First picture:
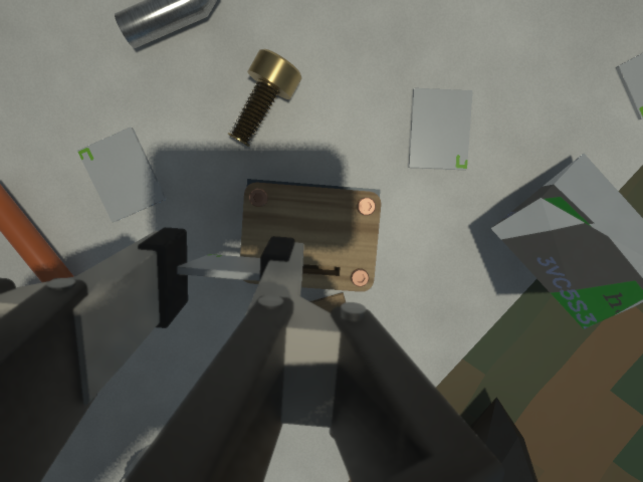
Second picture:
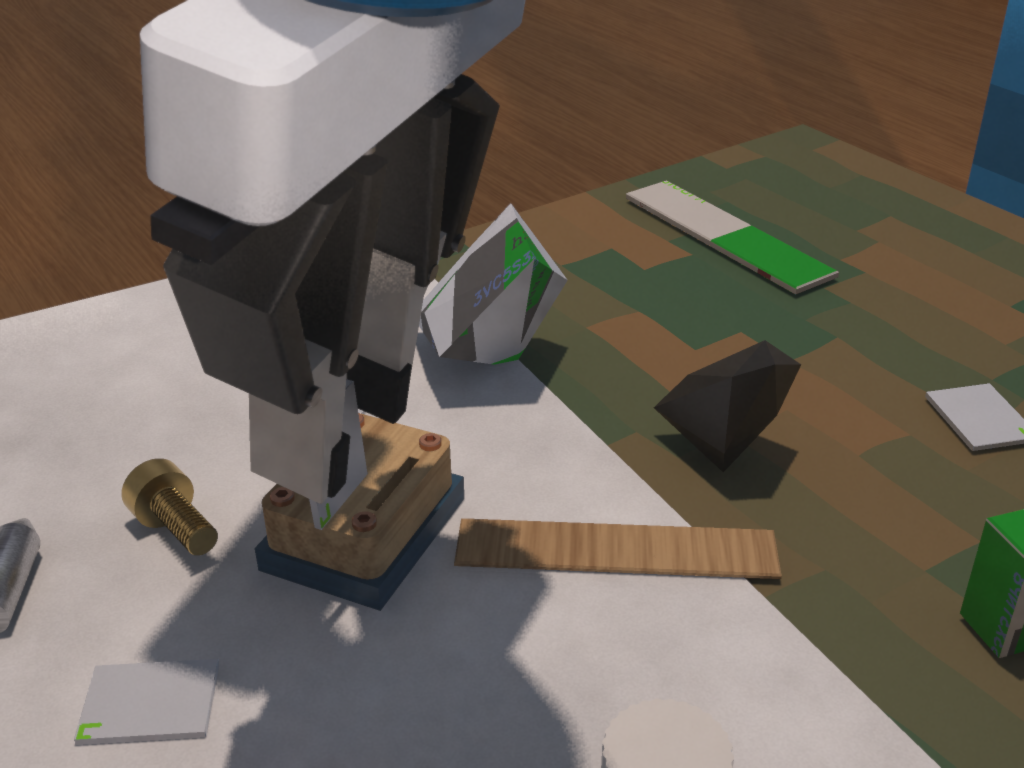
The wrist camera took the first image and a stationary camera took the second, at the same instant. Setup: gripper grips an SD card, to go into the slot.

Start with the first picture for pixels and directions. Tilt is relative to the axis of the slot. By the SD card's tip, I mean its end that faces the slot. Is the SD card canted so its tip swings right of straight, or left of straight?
Right

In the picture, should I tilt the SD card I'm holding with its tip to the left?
Yes

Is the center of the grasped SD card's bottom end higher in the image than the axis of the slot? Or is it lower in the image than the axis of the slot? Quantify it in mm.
higher, 4.8 mm

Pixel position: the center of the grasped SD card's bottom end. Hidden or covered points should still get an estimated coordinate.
(244, 259)

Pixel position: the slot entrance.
(305, 269)

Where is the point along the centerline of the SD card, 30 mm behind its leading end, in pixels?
(222, 273)

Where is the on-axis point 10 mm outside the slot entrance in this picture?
(305, 273)

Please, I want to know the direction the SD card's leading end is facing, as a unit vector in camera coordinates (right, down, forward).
[0.02, -0.08, 1.00]

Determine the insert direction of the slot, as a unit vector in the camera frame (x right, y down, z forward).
[-0.02, -0.10, 0.99]

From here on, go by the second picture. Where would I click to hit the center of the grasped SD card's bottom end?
(341, 500)

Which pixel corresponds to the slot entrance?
(393, 482)

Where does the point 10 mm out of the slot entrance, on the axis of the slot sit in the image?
(390, 454)

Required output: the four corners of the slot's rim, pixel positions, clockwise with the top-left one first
(408, 456), (419, 458), (376, 510), (365, 507)

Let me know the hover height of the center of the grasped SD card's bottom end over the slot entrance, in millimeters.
8.7 mm

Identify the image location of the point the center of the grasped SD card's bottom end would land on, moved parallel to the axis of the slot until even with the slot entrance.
(344, 525)

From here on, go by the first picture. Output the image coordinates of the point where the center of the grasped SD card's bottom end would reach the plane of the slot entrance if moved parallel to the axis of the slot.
(247, 256)
